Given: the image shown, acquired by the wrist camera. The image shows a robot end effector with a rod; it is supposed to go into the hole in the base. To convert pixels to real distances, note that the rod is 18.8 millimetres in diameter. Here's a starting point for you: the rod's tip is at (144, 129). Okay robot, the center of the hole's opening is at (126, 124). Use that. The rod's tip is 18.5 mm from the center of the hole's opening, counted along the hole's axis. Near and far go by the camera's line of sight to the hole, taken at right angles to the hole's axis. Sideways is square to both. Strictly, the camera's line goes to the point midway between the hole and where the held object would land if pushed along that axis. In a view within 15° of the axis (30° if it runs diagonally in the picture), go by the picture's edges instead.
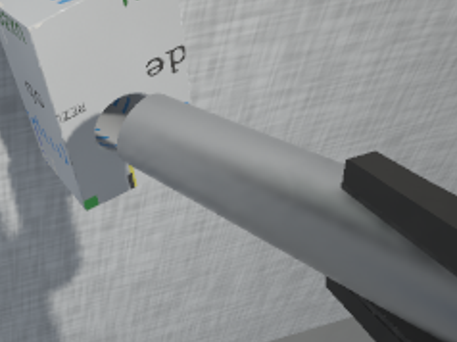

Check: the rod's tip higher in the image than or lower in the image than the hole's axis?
higher
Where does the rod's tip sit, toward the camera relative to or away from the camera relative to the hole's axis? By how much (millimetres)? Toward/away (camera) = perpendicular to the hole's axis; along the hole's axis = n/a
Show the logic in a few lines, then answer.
Leading end at (144, 129), hole at (126, 124)
Gap along the axis ≈ 18.5 mm
Pushed straight in, it lands at (103, 97)
Its miss has a component of 35.3 px toward the camera
Scale that way ≈ 2.59 px/mm
Offset = 35.3 / 2.59 = 13.6 mm
Final answer: toward, 13.6 mm
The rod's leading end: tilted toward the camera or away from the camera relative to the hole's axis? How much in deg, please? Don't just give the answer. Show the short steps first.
If it were straight, the rod would be seen about 48° from end-on
It's seen about 60° from end-on
Its back end leans 60 - 48 = 12° away from the camera, so its leading end points toward the camera
Final answer: toward, 12°
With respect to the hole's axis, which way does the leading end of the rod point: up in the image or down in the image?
down
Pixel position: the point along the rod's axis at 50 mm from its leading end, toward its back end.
(410, 254)
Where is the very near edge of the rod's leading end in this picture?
(128, 113)
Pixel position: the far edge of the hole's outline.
(144, 138)
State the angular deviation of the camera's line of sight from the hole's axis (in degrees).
46°
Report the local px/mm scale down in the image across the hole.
3.5
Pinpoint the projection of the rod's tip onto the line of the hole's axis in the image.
(167, 158)
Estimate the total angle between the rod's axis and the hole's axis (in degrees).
16°
